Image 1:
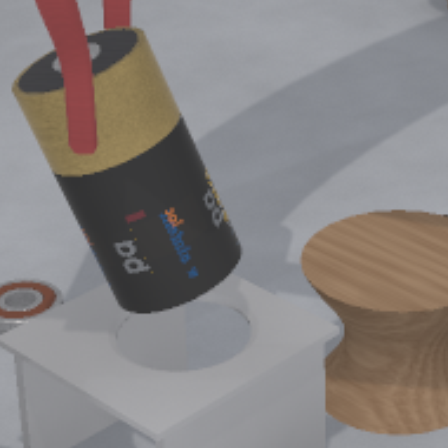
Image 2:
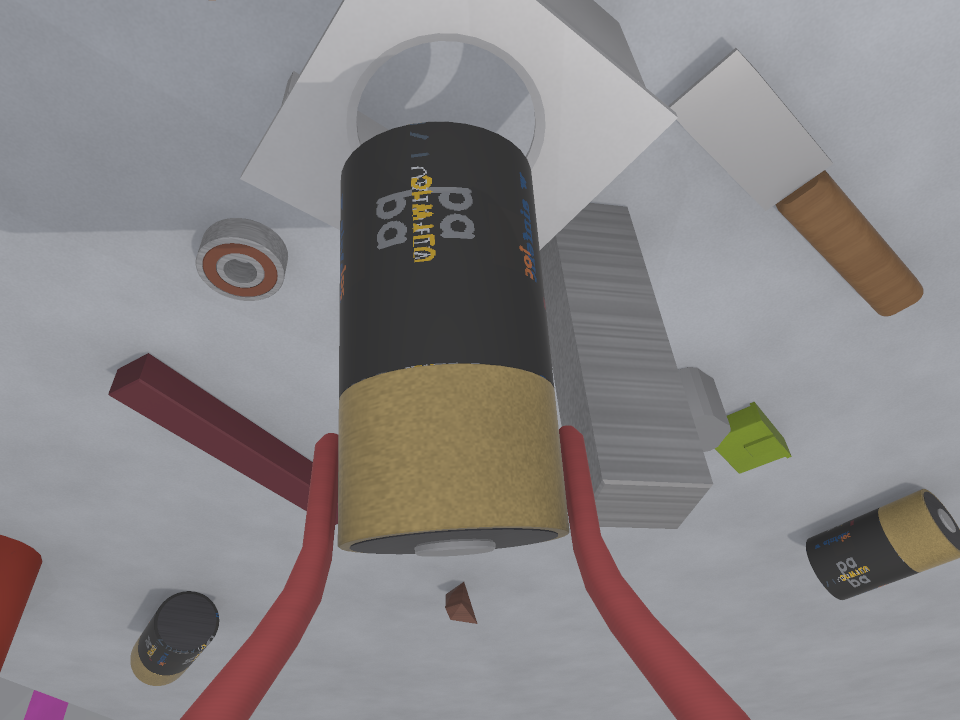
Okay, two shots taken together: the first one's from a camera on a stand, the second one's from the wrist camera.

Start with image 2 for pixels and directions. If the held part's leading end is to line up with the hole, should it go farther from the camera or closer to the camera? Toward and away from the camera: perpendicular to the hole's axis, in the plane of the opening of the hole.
Closer
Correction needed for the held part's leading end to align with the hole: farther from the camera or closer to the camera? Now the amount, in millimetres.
0.8 mm closer
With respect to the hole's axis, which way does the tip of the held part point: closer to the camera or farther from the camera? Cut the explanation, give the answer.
Closer
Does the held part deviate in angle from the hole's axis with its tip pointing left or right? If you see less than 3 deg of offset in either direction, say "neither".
neither
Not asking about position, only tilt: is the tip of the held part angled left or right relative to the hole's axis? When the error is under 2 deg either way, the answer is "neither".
neither
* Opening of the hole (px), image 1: (183, 329)
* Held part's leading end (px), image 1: (179, 274)
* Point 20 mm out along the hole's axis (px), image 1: (180, 260)
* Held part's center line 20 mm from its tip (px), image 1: (147, 207)
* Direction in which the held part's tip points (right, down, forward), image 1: [0.32, 0.85, 0.41]
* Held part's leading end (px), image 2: (437, 183)
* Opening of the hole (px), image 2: (446, 133)
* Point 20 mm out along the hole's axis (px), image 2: (449, 197)
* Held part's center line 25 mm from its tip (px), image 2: (443, 314)
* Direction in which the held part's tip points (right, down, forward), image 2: [-0.06, -0.94, 0.35]
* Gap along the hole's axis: 14.8 mm
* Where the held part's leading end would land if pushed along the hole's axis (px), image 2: (436, 136)
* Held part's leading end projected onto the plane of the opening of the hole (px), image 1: (182, 325)
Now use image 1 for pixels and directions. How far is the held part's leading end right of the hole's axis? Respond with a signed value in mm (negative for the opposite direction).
-0.3
